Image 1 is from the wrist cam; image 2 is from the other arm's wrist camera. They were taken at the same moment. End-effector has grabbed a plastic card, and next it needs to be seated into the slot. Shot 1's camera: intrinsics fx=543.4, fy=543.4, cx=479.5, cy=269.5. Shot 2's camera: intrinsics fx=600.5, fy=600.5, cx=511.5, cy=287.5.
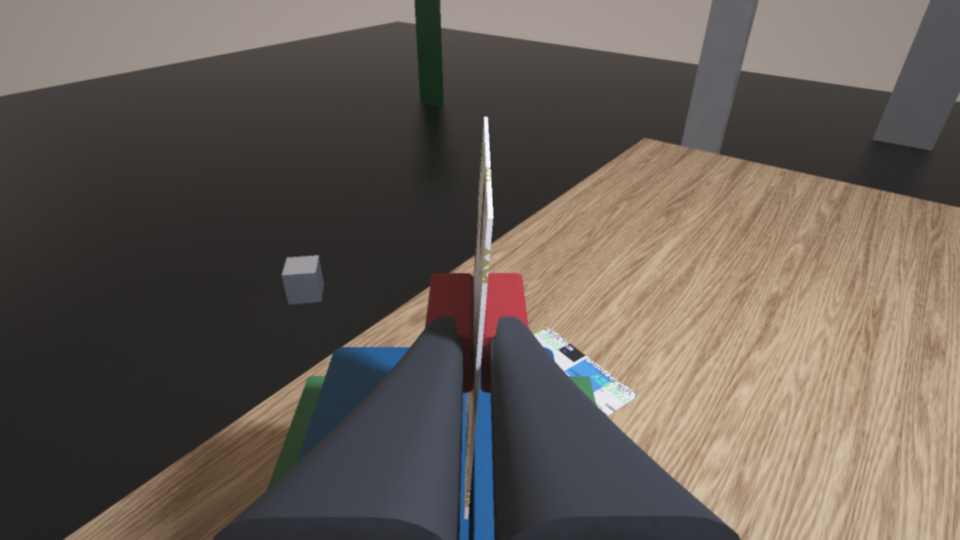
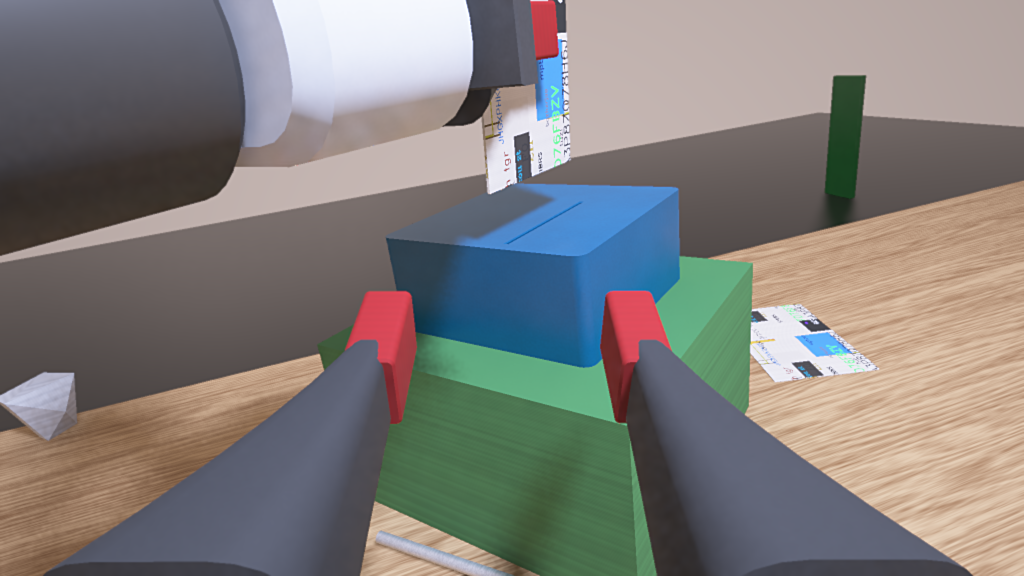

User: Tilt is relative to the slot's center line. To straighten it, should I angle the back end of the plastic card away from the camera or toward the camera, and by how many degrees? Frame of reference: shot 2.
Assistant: Away from the camera, 2 degrees
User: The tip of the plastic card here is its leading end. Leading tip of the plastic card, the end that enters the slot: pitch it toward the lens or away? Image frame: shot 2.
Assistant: Toward the lens
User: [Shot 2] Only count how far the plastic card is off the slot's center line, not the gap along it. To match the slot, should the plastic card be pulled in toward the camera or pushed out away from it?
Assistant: Pushed out
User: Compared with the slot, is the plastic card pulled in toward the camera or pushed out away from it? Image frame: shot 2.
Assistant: Pulled in
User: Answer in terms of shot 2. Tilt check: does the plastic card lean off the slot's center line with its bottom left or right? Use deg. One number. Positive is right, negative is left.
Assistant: -3
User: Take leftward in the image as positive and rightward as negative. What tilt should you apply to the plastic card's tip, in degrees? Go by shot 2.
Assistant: -3°
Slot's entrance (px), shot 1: (471, 460)
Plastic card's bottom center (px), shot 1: (467, 434)
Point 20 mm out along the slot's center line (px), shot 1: (471, 417)
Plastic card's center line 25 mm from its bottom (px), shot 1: (472, 372)
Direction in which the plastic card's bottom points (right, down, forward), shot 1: [-0.06, 0.84, 0.54]
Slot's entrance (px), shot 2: (547, 220)
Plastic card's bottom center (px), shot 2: (532, 175)
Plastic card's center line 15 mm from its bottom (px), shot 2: (530, 133)
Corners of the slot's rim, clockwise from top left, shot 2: (506, 242), (578, 202), (581, 202), (509, 242)
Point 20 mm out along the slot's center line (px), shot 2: (541, 167)
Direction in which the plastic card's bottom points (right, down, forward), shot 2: [0.07, 0.92, 0.40]
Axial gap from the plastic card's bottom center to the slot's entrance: 18.2 mm
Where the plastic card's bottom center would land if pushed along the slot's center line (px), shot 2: (538, 224)
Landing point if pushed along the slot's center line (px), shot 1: (468, 473)
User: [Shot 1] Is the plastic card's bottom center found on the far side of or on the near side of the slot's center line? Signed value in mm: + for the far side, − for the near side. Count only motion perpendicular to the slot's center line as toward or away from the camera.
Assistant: -4.7
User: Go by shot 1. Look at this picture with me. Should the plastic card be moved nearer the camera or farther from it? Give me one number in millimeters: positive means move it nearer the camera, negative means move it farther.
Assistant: -4.7 mm
